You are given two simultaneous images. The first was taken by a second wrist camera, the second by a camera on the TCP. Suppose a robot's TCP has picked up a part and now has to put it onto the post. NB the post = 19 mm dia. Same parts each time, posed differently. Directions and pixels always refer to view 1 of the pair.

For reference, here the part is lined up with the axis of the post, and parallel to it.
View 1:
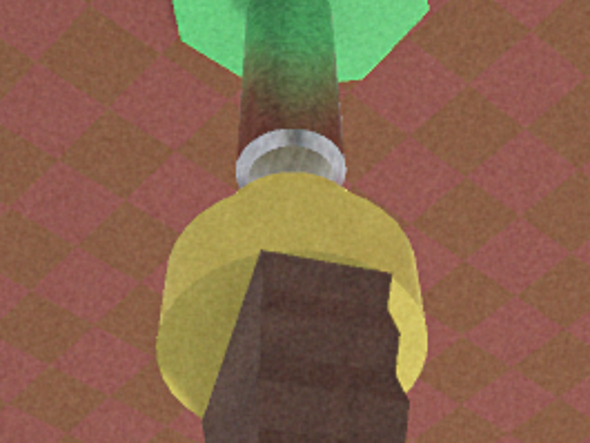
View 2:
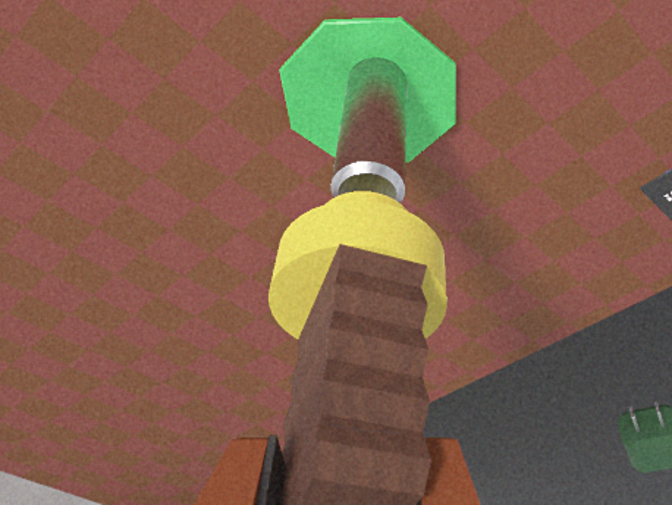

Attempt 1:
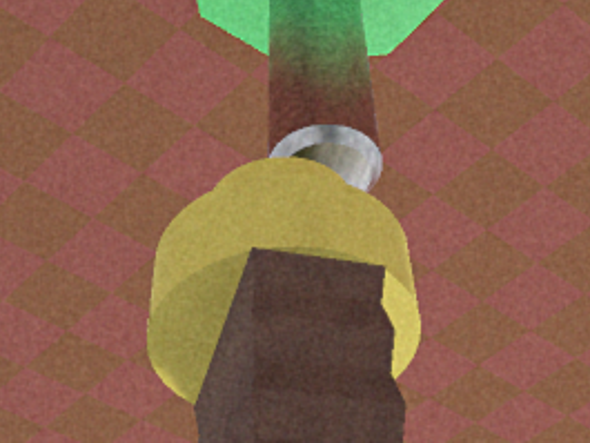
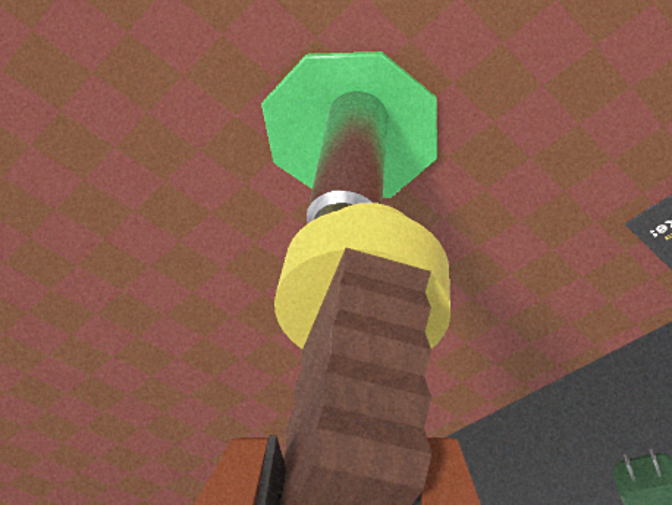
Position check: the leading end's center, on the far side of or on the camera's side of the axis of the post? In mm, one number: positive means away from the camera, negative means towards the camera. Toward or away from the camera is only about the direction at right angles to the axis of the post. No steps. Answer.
0.9
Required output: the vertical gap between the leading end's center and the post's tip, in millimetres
5.5
